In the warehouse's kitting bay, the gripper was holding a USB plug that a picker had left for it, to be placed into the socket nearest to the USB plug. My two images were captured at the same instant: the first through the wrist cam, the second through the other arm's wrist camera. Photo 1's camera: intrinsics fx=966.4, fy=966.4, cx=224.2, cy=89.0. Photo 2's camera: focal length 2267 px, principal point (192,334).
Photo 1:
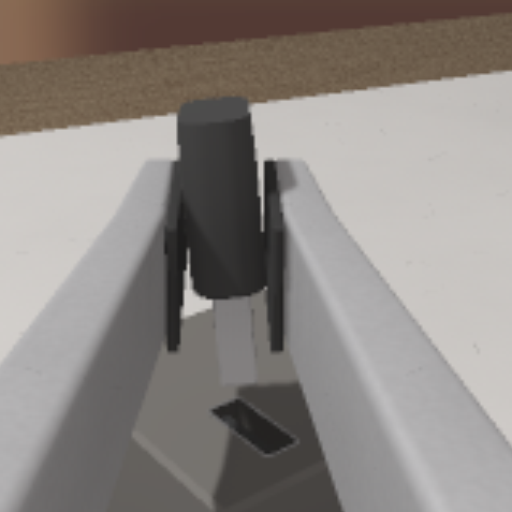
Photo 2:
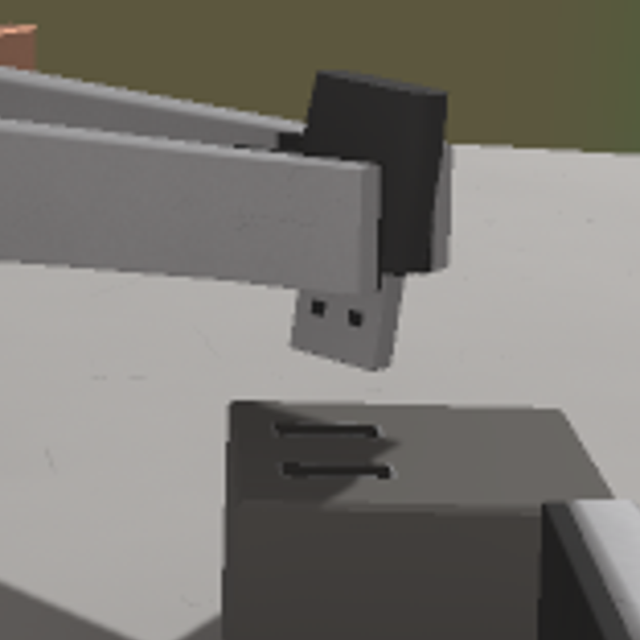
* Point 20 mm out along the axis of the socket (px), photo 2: (334,267)
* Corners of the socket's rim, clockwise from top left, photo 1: (209,410), (238,398), (297,441), (267,456)
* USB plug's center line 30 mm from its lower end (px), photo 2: (378,109)
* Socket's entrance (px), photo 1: (252,425)
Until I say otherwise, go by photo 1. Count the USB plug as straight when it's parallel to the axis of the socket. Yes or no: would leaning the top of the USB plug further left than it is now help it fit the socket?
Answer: no
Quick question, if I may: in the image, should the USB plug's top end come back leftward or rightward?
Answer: It should come back 5° rightward.
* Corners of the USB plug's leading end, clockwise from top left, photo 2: (288,347), (308,343), (391,367), (372,372)
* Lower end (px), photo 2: (339,357)
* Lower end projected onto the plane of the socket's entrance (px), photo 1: (239,424)
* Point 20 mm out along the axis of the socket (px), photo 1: (250,283)
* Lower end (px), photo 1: (238,364)
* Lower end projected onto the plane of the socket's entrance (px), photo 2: (336,428)
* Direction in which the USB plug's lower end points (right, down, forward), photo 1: [0.09, 0.98, 0.17]
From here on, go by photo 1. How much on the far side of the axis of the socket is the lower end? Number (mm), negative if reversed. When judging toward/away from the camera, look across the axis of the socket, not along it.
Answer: 0.3
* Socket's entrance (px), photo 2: (327,430)
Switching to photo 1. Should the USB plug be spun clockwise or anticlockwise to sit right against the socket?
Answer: anticlockwise
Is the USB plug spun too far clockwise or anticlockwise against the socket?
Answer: clockwise
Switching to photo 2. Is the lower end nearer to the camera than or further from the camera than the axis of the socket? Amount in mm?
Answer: Further, 1.2 mm
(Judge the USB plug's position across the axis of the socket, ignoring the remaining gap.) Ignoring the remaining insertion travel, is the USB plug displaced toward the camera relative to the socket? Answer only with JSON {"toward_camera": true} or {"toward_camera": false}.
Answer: {"toward_camera": false}
